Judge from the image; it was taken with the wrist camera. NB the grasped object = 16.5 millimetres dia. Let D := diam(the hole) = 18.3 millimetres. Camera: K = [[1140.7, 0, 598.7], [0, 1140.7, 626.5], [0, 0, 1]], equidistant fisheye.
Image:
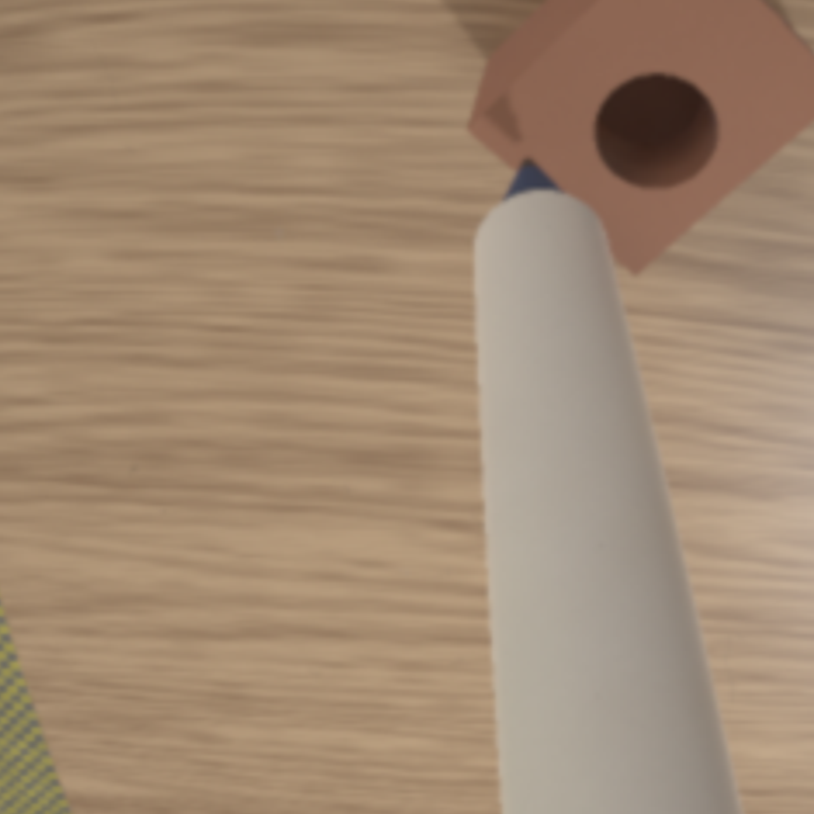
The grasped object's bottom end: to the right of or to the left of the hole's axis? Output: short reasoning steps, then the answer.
Leading end at (528, 162), hole at (656, 132)
Gap along the axis ≈ 3.3 mm
Pushed straight in, it lands at (528, 155)
Its miss has a component of 128.9 px to the left
Scale that way ≈ 6.86 px/mm
Offset = 128.9 / 6.86 = 18.8 mm
Answer: left
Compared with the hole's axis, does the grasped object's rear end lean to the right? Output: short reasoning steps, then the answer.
Leading end at (528, 162)
50 mm back along its center line: (553, 340)
If it were straight, that would be at (513, 311)
The difference has a component of 37.1 px to the right
At about 9.33 px/mm, that's 37.1 / 9.33 = 4.0 mm
Its rear end leans asin(4.0 / 50) = 5° that way, so its leading end points to the left
Answer: yes
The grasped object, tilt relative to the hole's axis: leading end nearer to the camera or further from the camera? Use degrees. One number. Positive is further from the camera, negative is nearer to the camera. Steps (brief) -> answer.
Leading end at (528, 162)
50 mm back along its center line: (553, 340)
If it were straight, that would be at (513, 311)
The difference has a component of 32.8 px further from the camera
At about 8.26 px/mm, that's 32.8 / 8.26 = 4.0 mm
Its rear end leans asin(4.0 / 50) = 5° that way, so its leading end points nearer to the camera
Answer: -5
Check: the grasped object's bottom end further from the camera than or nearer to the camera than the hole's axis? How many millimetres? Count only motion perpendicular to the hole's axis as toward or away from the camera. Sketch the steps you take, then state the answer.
Leading end at (528, 162), hole at (656, 132)
Gap along the axis ≈ 3.3 mm
Pushed straight in, it lands at (528, 155)
Its miss has a component of 16.0 px further from the camera
Scale that way ≈ 6.34 px/mm
Offset = 16.0 / 6.34 = 2.5 mm
Answer: further, 2.5 mm
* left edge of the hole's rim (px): (593, 135)
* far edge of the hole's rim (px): (658, 189)
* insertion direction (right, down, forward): [-0.02, -0.67, 0.74]
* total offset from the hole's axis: 19.0 mm
